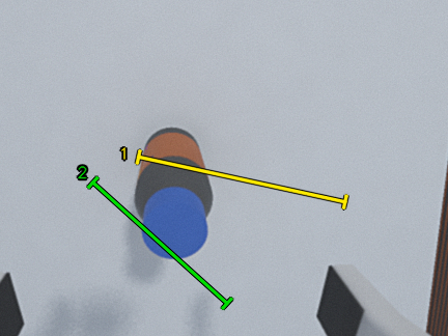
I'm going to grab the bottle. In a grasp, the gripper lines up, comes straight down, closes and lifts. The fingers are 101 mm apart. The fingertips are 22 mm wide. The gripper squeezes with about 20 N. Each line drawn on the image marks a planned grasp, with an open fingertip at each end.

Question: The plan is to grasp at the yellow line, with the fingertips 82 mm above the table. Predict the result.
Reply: A finger catches its edge, and pushes it aside.
